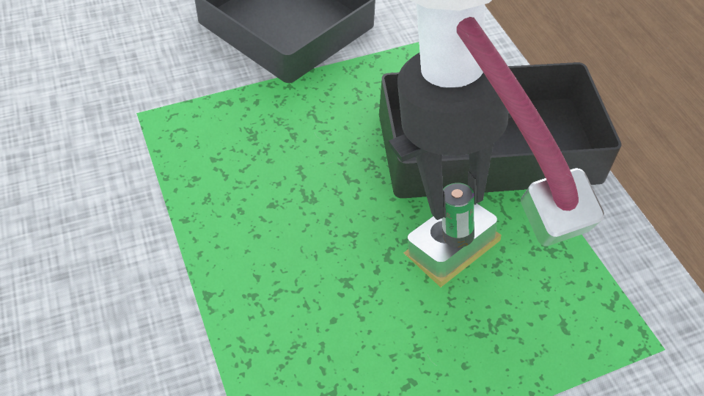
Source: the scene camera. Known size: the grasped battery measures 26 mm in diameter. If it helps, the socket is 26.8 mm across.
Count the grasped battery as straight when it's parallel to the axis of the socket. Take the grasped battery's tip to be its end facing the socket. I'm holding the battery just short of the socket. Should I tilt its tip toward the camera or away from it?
Toward the camera.
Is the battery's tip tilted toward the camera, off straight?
No.
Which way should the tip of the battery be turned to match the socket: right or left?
Left
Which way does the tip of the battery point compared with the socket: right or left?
Right
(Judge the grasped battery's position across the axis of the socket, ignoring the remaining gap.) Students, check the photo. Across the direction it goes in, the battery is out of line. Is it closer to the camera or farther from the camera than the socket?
Closer
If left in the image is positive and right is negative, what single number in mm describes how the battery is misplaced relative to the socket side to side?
-10.2 mm
